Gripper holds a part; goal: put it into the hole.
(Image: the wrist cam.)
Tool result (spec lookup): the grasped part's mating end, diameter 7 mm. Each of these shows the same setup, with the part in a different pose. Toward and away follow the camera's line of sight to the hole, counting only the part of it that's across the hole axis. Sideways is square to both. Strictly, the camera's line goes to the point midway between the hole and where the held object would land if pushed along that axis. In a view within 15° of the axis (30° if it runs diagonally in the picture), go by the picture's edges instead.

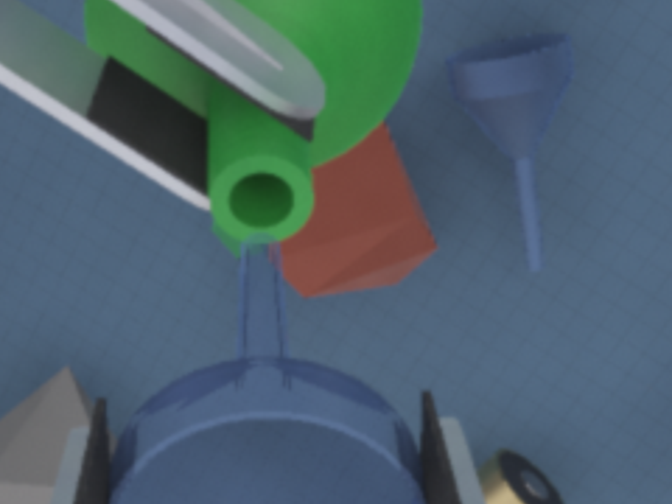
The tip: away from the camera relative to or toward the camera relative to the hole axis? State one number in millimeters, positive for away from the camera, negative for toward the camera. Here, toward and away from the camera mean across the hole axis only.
+2

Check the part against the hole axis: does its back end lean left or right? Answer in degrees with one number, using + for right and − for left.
0

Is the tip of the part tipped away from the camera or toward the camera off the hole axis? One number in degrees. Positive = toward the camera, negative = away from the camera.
-7
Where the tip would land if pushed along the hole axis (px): (258, 210)

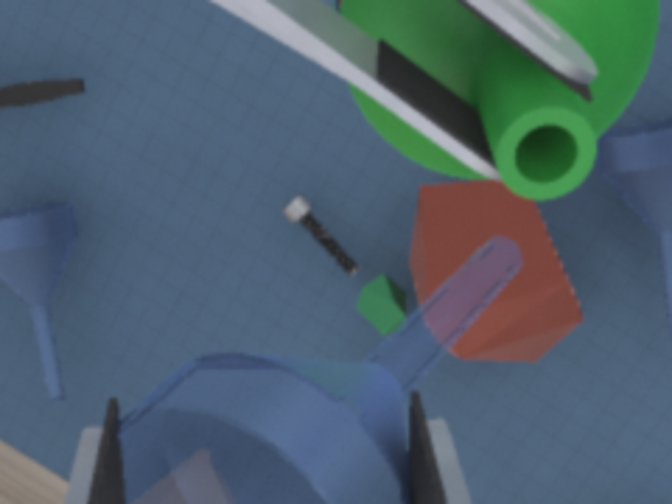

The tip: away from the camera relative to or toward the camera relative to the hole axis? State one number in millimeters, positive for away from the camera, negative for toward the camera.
-4

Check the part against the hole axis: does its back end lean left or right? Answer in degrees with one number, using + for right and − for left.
-34
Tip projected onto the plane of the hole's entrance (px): (474, 153)

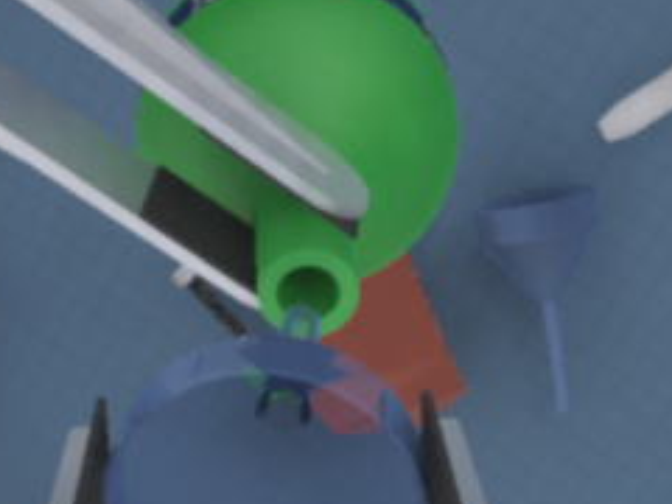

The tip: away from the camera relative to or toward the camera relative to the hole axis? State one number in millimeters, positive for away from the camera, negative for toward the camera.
0

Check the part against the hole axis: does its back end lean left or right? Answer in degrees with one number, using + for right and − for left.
-5

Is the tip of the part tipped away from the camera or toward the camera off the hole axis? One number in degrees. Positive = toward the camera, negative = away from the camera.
-13
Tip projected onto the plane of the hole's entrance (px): (299, 296)
